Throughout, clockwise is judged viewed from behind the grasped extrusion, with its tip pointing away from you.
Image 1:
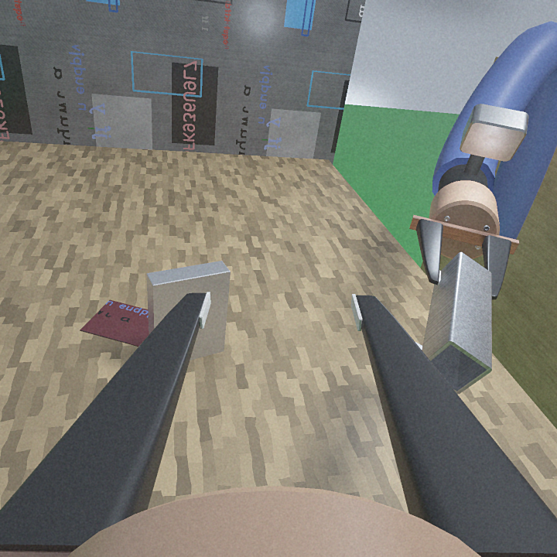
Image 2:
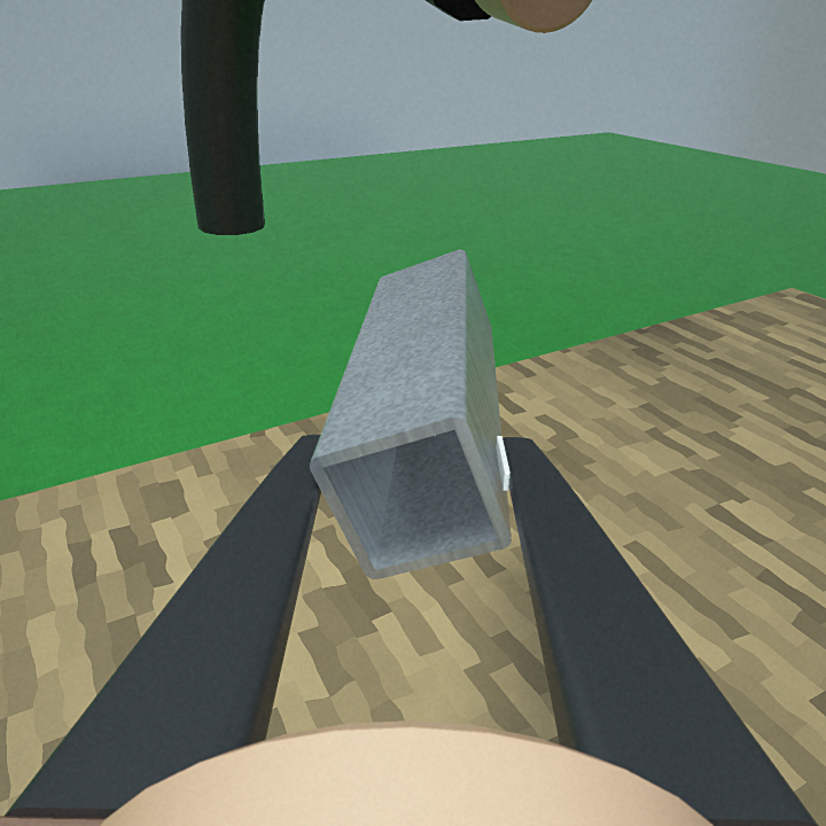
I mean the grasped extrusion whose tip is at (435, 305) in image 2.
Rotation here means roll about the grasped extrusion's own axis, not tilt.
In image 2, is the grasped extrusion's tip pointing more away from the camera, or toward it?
away
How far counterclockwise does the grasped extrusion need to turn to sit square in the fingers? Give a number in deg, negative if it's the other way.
-21.2
